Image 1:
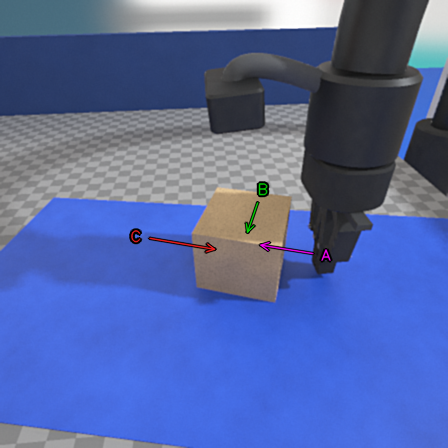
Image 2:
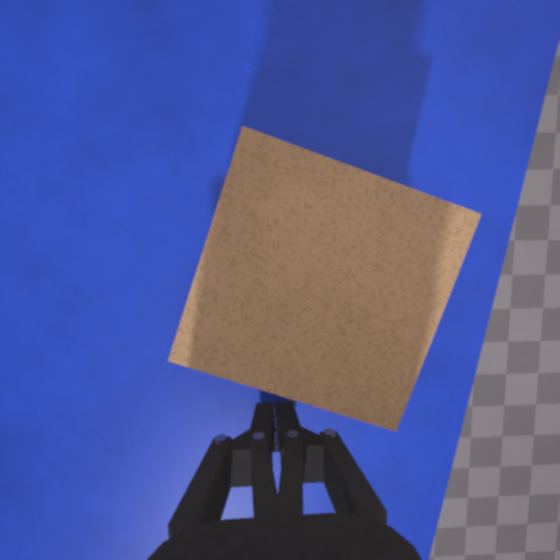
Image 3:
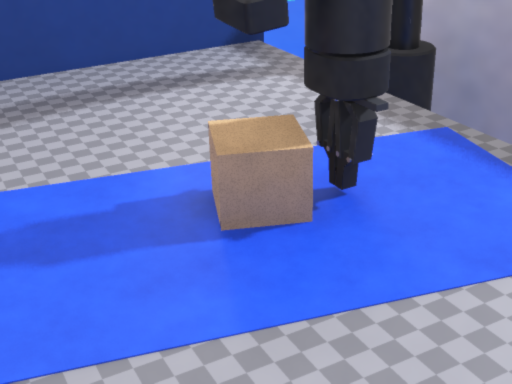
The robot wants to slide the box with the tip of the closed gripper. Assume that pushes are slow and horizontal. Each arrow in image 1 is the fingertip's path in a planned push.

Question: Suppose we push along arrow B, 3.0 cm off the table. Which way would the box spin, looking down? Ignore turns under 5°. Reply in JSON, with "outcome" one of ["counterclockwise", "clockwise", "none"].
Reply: {"outcome": "none"}
